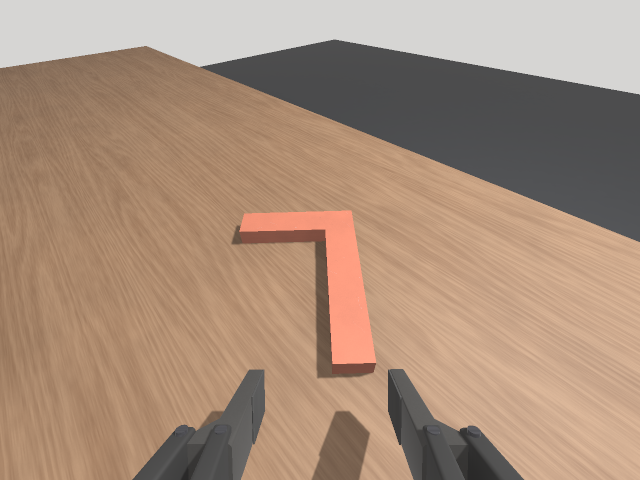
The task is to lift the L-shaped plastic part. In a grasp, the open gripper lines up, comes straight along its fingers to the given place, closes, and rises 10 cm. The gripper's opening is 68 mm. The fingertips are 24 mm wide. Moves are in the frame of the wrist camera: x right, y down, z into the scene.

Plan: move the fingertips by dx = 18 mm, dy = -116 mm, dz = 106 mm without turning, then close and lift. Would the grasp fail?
Yes

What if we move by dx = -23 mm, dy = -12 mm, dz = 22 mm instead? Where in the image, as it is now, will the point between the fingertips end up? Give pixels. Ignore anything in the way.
(289, 352)

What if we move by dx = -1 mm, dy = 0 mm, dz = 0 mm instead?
(323, 389)

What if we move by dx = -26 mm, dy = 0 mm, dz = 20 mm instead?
(282, 373)

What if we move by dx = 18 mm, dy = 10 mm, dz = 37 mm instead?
(351, 376)

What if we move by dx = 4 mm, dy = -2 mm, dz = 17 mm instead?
(331, 372)
